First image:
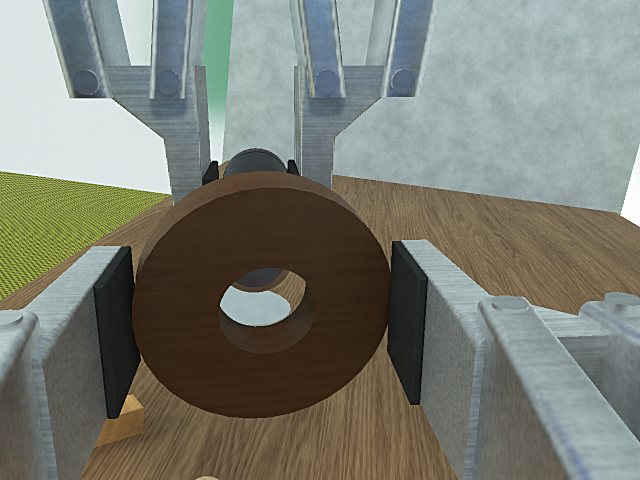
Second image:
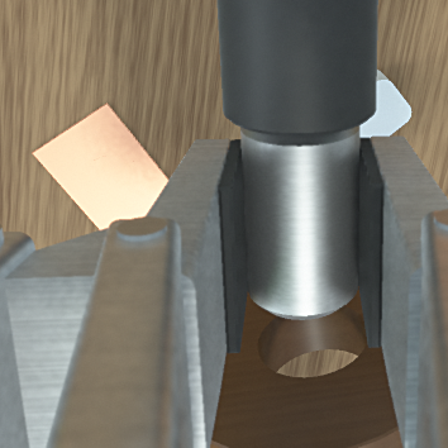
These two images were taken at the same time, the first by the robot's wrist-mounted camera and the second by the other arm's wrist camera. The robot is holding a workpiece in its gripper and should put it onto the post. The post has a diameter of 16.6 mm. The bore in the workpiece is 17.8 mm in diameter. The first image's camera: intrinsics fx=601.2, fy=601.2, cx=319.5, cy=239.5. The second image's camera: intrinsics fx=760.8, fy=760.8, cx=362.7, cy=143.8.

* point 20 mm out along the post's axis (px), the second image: (305, 405)
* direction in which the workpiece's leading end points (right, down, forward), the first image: [-0.21, -0.38, 0.90]

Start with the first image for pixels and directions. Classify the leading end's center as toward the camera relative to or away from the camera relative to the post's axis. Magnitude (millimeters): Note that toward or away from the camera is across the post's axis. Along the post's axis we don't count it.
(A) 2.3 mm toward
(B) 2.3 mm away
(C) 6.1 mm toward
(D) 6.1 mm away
B

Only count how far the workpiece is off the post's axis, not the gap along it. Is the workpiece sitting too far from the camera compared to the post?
Yes

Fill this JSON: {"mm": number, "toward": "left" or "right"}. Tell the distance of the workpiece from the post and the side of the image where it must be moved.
{"mm": 1.5, "toward": "left"}
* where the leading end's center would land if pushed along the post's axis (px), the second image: (312, 288)
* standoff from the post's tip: 9.0 mm
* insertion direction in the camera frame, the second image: [0.01, -0.94, -0.35]
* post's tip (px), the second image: (303, 296)

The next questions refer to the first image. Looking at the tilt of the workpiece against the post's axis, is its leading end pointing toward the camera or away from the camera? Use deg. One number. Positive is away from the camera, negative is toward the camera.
-4.3

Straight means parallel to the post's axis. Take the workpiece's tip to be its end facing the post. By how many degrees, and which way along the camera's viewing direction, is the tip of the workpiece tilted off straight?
4.3° toward the camera
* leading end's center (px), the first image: (261, 287)
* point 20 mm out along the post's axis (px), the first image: (253, 299)
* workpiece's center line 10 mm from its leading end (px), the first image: (268, 312)
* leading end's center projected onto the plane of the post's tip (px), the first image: (261, 270)
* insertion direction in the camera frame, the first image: [-0.09, -0.32, 0.94]
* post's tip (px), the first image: (254, 260)
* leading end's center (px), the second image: (313, 337)

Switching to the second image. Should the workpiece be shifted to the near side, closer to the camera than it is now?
Yes
